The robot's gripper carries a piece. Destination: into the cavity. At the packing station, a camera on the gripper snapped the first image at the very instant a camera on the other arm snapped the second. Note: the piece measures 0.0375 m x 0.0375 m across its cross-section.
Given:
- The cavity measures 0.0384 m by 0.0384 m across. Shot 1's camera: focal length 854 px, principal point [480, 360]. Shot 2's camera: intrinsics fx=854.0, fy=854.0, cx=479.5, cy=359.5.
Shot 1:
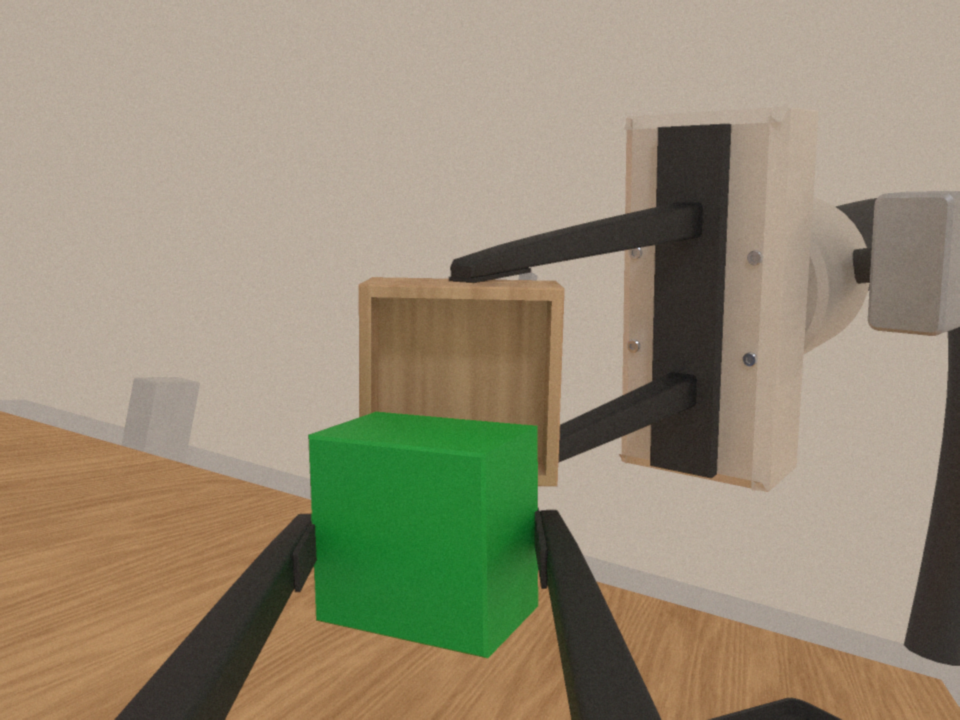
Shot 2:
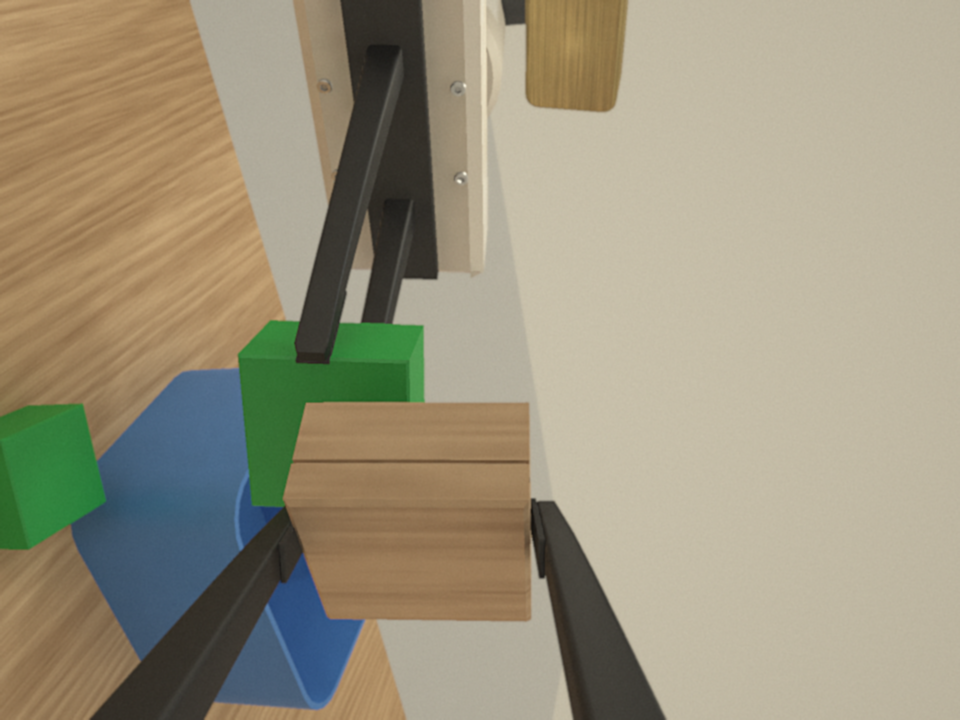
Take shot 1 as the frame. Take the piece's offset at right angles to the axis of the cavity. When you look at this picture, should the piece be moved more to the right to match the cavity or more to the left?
right
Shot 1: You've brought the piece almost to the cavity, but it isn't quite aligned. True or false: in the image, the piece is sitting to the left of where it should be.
True
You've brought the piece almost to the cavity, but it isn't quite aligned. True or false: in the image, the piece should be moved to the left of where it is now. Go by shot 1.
False
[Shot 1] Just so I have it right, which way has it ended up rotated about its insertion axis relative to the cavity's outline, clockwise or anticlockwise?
Anticlockwise
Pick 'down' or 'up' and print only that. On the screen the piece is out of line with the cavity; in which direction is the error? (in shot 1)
down
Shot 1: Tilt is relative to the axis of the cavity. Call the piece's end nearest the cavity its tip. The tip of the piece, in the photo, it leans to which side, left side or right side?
right
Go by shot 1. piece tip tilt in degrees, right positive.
25
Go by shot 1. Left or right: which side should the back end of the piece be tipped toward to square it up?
Right
